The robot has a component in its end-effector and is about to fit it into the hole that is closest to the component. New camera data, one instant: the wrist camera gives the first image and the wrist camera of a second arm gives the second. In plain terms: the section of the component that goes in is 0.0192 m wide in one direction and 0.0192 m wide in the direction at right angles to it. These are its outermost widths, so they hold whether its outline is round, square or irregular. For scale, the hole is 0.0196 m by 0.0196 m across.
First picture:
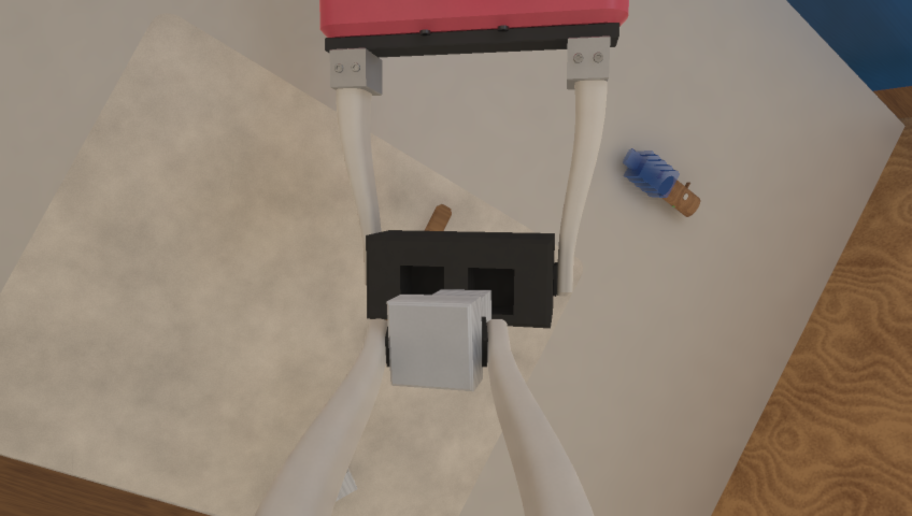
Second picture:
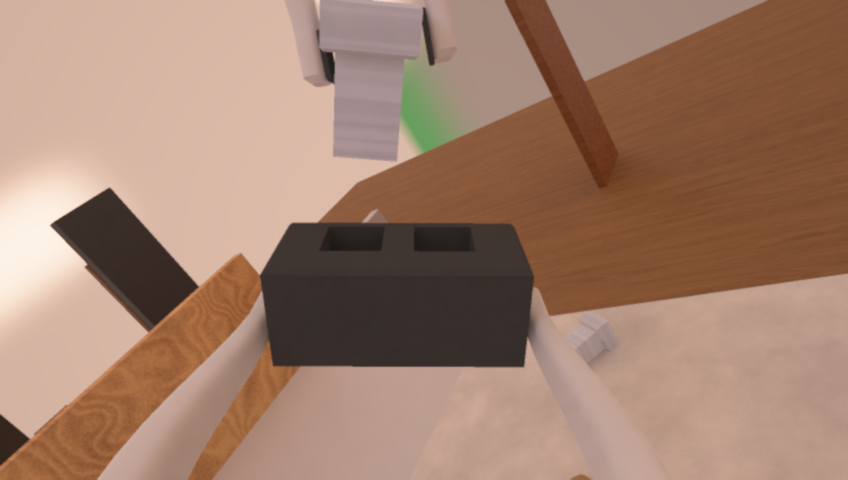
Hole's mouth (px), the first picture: (490, 291)
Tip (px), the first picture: (466, 315)
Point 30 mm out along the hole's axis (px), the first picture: (479, 305)
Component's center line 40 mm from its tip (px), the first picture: (432, 343)
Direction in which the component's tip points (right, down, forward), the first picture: [0.29, -0.13, 0.95]
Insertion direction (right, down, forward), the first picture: [0.20, -0.12, 0.97]
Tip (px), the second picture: (367, 151)
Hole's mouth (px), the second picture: (353, 238)
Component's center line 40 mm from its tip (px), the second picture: (373, 13)
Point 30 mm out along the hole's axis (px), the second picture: (348, 149)
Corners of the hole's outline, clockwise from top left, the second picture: (328, 226), (385, 226), (381, 251), (318, 250)
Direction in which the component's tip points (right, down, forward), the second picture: [-0.09, 0.91, 0.41]
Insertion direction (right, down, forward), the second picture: [-0.01, 0.91, 0.42]
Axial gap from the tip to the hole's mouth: 0.028 m
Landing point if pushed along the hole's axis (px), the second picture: (370, 232)
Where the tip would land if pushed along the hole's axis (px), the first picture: (478, 300)

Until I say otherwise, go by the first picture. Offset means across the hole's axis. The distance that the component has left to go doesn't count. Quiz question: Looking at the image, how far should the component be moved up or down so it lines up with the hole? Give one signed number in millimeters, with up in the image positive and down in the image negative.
+4 mm

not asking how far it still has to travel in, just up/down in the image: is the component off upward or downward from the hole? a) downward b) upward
a

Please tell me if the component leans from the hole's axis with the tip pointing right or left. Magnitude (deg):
Right, 5 degrees

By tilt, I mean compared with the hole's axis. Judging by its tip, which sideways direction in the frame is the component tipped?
Right

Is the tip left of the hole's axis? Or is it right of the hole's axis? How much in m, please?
Left, 0.005 m

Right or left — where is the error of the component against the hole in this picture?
Left

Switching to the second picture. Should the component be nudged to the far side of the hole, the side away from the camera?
No

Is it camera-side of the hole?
No.
